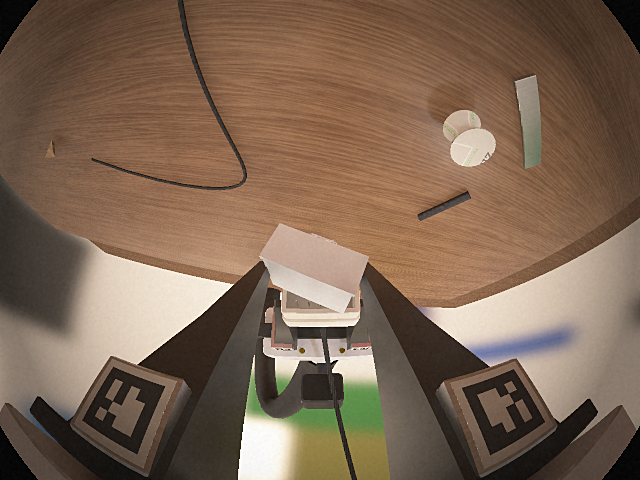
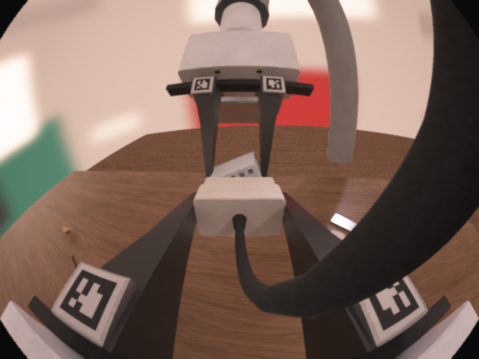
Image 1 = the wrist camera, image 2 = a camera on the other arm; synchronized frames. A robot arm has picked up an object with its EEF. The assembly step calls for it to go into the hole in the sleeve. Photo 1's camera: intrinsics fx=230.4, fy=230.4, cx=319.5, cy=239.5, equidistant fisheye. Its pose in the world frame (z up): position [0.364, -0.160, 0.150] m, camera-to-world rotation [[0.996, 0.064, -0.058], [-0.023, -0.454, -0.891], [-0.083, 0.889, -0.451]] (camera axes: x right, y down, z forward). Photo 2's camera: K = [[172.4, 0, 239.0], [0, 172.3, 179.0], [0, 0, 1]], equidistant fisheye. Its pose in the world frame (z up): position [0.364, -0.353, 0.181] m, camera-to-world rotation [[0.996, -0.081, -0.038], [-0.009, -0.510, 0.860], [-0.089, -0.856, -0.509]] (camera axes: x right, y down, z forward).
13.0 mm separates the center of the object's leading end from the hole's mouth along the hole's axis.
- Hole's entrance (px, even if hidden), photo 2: (239, 192)
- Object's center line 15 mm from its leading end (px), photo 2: (236, 173)
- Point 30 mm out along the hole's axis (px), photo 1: (319, 267)
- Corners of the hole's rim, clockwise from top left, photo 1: (287, 280), (353, 279), (355, 307), (285, 308)
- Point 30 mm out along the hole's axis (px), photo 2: (239, 172)
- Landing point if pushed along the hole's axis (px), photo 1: (314, 294)

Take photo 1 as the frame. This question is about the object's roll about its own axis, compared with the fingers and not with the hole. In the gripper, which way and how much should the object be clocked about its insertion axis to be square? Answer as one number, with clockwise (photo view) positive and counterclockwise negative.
-23°

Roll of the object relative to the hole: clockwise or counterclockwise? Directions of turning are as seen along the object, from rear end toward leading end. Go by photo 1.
Clockwise

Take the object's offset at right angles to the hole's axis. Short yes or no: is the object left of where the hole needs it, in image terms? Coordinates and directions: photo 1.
Yes

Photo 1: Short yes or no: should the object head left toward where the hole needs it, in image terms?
No
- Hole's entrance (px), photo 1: (320, 294)

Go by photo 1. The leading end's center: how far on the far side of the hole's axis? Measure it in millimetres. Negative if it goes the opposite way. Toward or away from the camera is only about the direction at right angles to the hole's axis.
0
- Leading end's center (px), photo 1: (313, 285)

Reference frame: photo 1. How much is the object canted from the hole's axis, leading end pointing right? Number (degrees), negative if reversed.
-2

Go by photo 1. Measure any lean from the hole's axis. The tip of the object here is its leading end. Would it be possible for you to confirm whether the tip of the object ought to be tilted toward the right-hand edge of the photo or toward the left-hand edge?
It ought to be tilted toward the right-hand edge.
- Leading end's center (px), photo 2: (235, 182)
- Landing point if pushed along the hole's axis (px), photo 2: (234, 191)

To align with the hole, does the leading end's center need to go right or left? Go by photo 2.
Right
